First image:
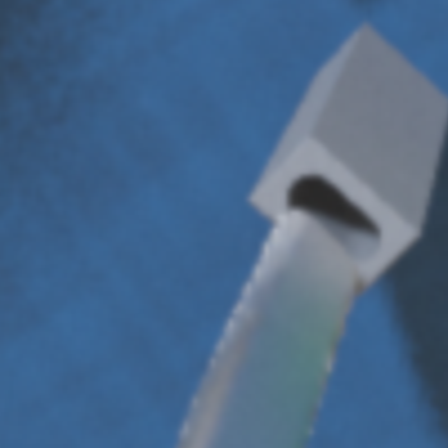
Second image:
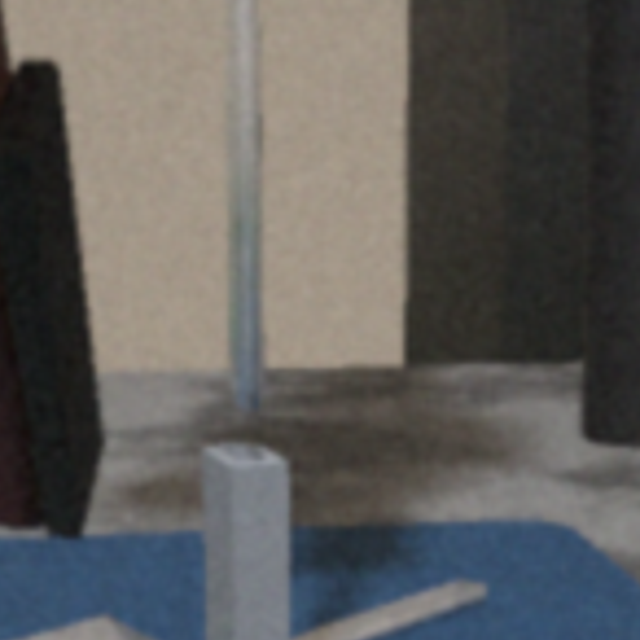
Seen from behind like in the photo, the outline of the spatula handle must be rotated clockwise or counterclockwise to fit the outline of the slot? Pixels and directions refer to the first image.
counterclockwise
